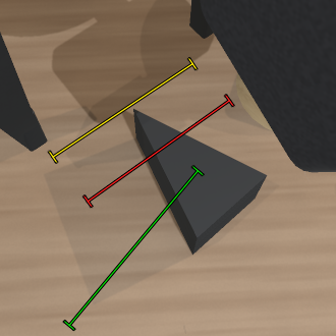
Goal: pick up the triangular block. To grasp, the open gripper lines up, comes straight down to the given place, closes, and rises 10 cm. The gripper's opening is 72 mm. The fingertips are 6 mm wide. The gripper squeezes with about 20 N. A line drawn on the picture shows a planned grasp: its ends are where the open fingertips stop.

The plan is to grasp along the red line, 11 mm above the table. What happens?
It's held firmly, and lifts cleanly.
